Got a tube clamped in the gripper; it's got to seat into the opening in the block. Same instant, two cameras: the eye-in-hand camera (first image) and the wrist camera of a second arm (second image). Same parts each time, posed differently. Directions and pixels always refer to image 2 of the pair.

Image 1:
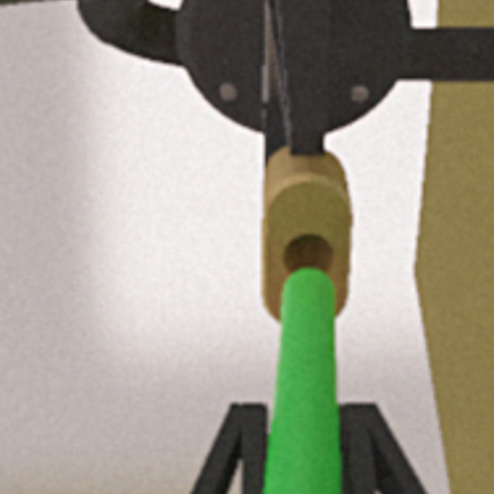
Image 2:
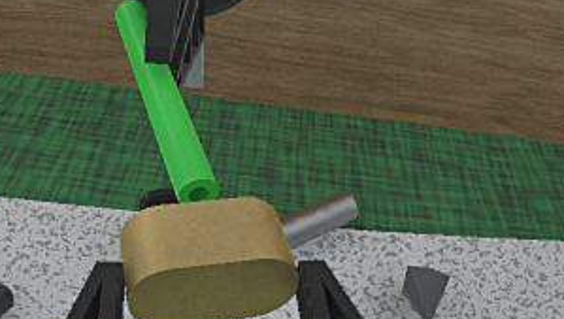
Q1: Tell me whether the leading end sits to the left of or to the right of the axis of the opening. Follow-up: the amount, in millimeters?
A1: right, 2.0 mm
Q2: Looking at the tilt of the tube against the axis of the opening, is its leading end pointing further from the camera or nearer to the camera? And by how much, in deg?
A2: further, 3.6 degrees

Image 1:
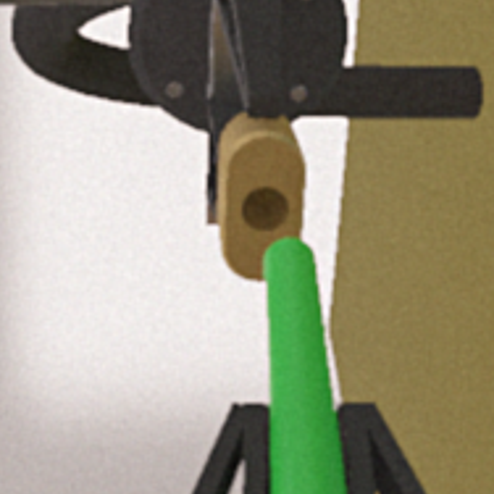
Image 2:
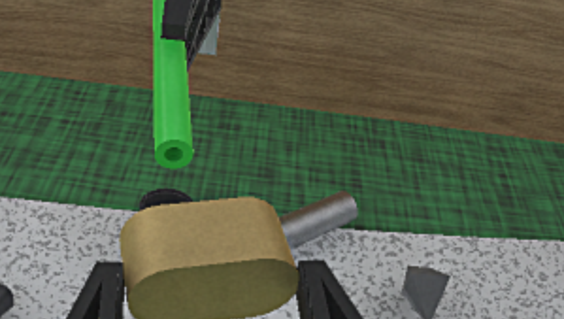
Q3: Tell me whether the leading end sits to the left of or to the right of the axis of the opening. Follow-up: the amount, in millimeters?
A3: left, 1.3 mm
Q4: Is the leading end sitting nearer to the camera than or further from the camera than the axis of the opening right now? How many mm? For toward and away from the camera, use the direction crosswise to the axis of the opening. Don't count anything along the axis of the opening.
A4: further, 2.2 mm
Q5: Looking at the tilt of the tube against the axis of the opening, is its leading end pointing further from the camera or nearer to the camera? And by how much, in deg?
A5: further, 1.5 degrees

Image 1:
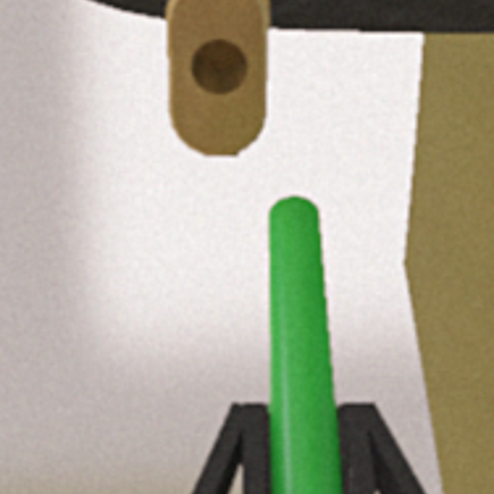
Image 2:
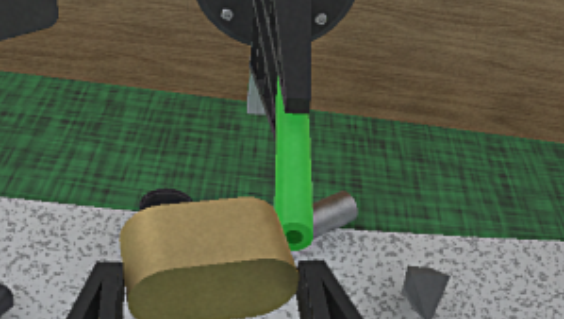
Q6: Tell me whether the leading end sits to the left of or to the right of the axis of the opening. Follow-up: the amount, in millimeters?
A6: right, 19.7 mm
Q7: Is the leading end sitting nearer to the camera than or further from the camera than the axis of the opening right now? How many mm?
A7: further, 19.4 mm
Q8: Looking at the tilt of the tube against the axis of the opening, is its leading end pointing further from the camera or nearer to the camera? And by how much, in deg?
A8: nearer, 5.2 degrees

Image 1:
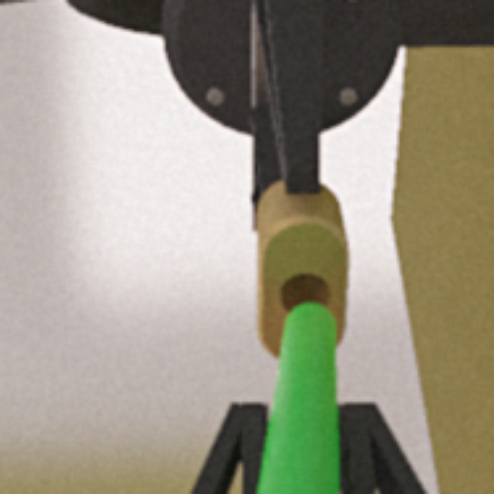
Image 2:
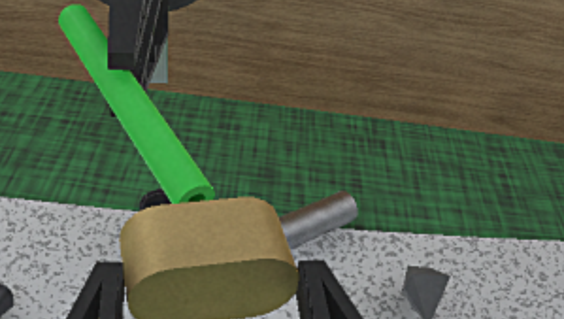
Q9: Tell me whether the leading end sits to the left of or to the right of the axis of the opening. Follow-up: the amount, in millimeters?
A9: right, 1.1 mm
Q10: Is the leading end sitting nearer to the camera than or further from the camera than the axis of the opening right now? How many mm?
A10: further, 0.8 mm
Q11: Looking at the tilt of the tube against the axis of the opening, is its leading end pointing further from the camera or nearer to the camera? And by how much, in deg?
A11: further, 8.4 degrees
